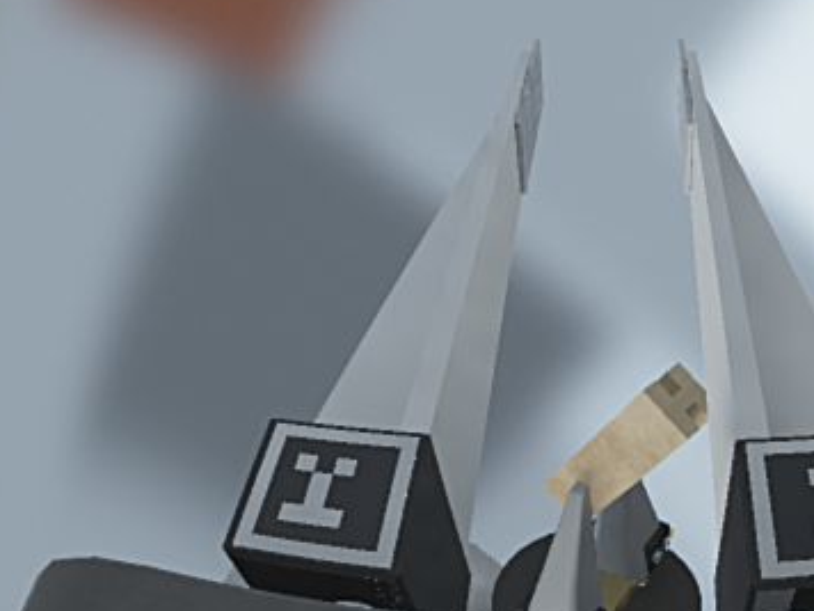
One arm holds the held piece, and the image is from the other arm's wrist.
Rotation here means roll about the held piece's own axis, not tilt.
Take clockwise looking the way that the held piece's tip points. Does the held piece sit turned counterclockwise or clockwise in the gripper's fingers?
Counterclockwise
